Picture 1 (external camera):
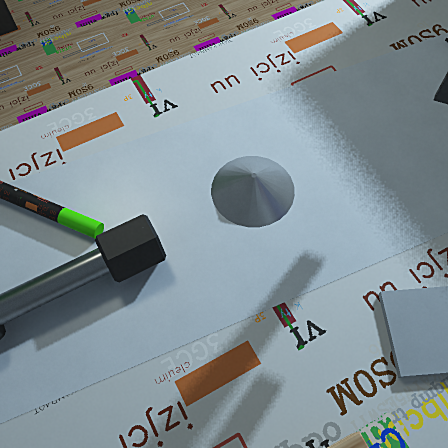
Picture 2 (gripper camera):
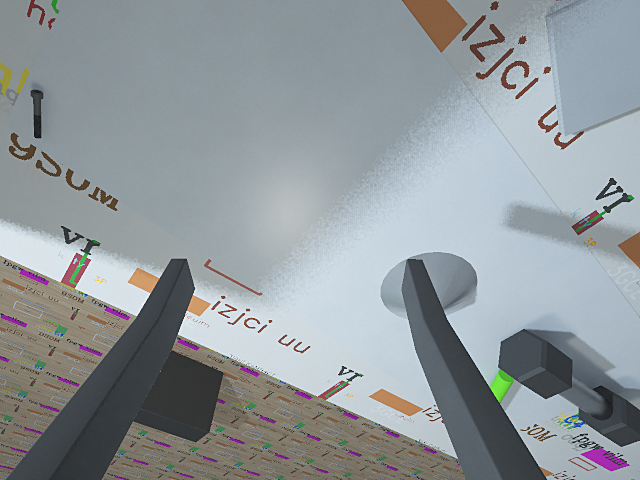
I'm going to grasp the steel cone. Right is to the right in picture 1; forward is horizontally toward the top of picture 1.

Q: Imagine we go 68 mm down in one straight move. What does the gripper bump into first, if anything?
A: Nothing
